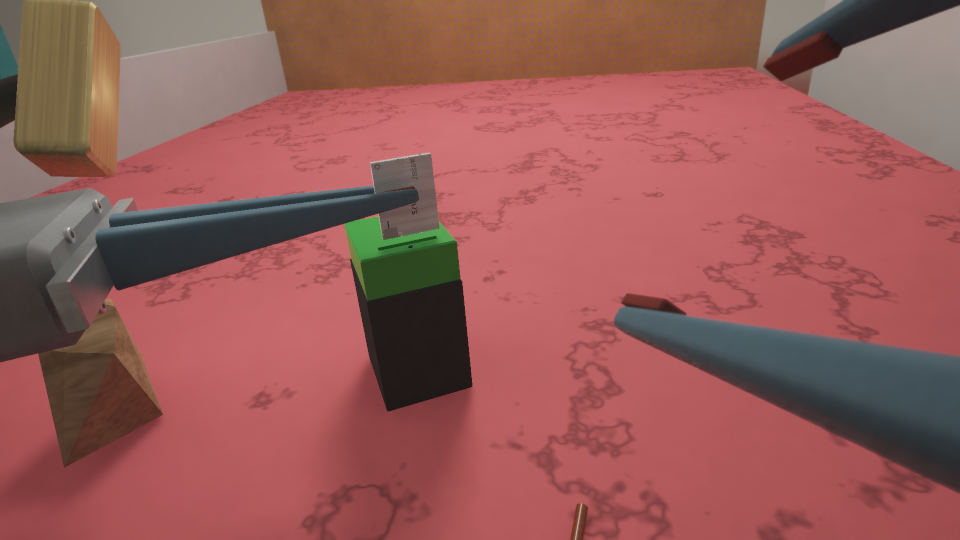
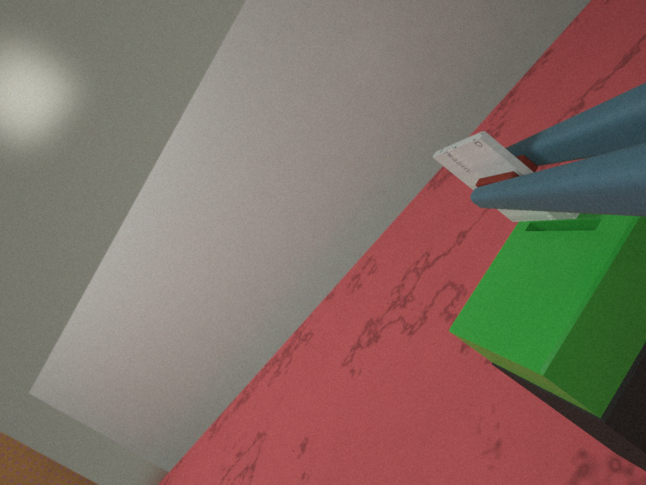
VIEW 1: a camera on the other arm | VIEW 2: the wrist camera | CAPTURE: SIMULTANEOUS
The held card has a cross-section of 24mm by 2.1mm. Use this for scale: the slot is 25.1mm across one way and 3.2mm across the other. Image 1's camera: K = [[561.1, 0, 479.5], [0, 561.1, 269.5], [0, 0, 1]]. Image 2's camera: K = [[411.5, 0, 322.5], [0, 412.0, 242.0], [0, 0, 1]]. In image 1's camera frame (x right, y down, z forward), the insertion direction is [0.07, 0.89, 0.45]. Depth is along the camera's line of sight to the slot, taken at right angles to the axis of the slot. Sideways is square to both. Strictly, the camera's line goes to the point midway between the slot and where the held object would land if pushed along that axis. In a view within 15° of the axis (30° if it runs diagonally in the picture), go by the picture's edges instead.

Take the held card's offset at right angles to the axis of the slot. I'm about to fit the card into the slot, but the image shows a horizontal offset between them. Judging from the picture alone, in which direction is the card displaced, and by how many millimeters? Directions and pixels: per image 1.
Right, 2 mm.

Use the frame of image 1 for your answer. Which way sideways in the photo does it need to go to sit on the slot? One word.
left

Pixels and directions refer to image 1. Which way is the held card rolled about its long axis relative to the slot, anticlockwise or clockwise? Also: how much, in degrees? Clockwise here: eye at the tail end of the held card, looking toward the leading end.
0.0°

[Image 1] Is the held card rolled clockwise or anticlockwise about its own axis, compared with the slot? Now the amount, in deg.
0.0°

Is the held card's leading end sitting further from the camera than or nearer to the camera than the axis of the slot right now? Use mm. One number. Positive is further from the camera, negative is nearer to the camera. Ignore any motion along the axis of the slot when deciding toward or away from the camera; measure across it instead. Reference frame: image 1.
0

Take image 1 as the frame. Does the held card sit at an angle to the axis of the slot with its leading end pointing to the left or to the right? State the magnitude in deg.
0.0°
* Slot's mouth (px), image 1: (407,243)
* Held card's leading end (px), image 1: (411,233)
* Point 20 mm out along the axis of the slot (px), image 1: (401,197)
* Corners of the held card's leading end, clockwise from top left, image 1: (382,238), (438,227), (439,228), (383,240)
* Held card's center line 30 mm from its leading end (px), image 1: (401,162)
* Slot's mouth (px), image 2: (559,225)
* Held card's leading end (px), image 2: (543,217)
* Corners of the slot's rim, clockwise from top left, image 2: (530,222), (602,219), (595,230), (524,231)
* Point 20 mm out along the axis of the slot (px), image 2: (504,181)
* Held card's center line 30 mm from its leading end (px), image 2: (460,149)
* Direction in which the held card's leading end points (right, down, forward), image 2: [0.80, 0.58, 0.16]
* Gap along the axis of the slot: 4 mm
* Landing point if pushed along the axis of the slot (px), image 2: (553,226)
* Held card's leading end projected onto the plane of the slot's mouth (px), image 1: (412,242)

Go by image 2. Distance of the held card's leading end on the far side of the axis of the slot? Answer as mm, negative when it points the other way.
2
